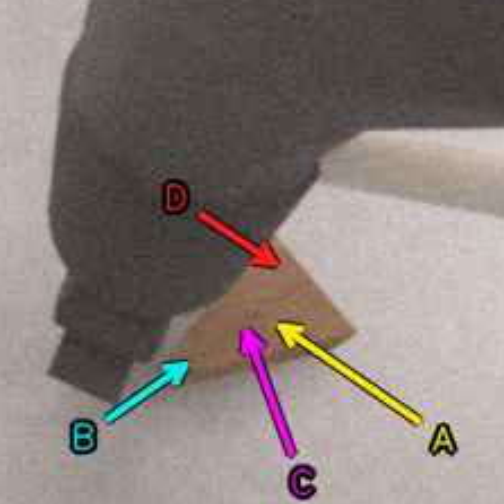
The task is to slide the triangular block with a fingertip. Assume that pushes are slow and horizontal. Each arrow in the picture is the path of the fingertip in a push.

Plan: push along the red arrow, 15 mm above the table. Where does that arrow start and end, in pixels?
From (201, 214) to (273, 262)

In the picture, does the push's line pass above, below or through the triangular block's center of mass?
Above it

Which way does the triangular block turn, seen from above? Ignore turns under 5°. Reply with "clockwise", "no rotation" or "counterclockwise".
clockwise
